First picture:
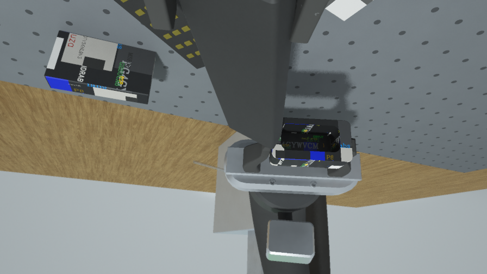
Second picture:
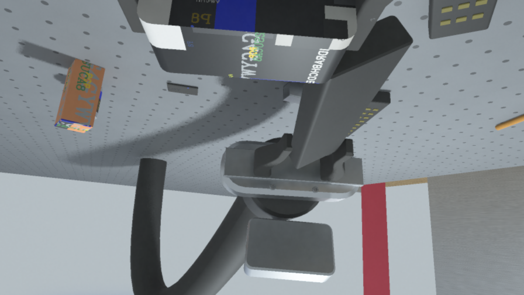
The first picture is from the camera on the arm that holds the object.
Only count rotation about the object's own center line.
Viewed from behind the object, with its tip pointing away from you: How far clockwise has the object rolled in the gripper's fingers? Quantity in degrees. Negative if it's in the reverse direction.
27.3
